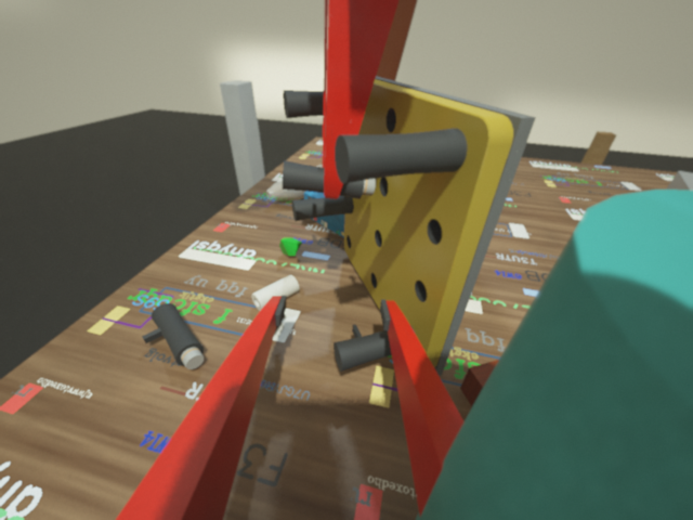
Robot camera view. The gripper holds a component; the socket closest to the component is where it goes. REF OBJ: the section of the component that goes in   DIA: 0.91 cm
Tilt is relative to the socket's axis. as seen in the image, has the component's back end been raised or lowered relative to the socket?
it's been raised.

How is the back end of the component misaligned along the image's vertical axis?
Tilted up

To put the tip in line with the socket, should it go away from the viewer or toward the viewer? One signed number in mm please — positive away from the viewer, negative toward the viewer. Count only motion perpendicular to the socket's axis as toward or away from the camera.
-2.8

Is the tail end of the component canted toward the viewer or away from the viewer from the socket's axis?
away

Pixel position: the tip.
(372, 187)

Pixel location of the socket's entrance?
(383, 186)

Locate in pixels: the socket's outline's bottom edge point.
(384, 196)

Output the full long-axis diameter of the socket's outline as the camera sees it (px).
20

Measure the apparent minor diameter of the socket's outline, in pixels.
8

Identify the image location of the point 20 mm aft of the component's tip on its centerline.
(335, 182)

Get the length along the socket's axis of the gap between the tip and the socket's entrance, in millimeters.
5.0

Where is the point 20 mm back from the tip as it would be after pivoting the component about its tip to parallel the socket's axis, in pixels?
(336, 191)

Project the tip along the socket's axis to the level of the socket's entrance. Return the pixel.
(381, 186)
